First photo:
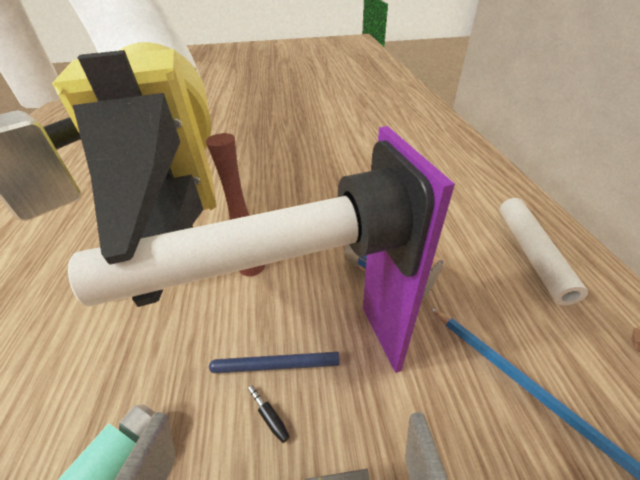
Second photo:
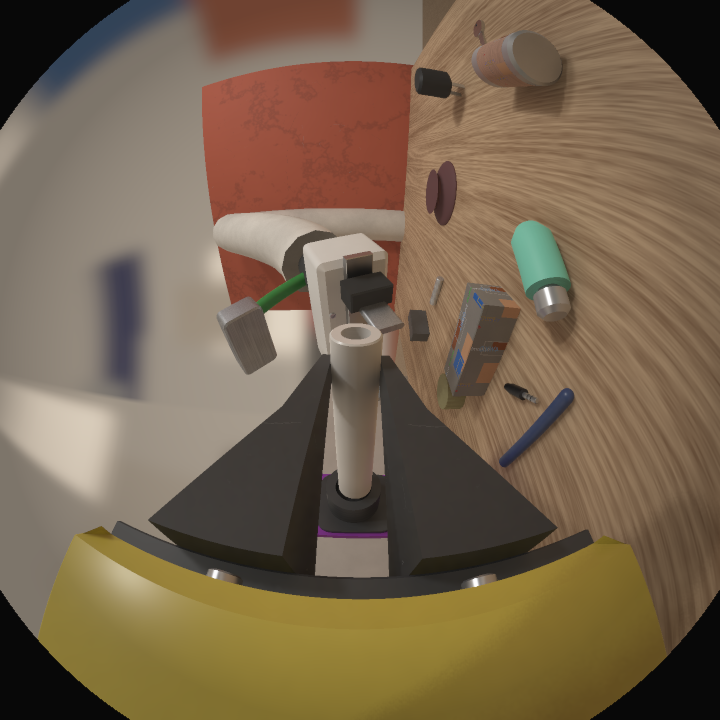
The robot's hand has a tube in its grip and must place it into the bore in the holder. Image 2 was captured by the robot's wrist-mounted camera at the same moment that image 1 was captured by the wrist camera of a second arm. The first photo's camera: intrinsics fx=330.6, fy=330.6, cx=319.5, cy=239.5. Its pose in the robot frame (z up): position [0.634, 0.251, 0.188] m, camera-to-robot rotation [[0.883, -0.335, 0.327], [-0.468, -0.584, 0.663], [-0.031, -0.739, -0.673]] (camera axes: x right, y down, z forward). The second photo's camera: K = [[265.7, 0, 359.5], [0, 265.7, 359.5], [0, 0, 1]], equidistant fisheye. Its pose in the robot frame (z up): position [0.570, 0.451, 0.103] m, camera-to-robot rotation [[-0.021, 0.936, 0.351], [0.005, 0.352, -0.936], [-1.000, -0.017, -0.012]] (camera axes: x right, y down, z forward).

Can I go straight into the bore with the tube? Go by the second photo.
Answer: Not yet. Shift the tube 0.9 mm left. Then guide it straight in.
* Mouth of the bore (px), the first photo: (351, 216)
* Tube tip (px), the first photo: (348, 219)
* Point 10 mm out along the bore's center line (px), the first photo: (328, 222)
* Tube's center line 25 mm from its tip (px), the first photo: (289, 233)
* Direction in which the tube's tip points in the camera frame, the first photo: [0.95, -0.22, 0.21]
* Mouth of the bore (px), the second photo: (353, 486)
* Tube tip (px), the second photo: (355, 485)
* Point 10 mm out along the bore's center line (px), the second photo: (353, 477)
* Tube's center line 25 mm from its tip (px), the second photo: (355, 460)
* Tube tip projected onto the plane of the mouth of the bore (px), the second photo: (355, 486)
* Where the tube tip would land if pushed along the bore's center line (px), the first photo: (351, 219)
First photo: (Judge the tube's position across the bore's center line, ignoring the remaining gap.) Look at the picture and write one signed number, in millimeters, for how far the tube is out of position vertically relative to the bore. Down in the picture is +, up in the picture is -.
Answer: +0.8 mm
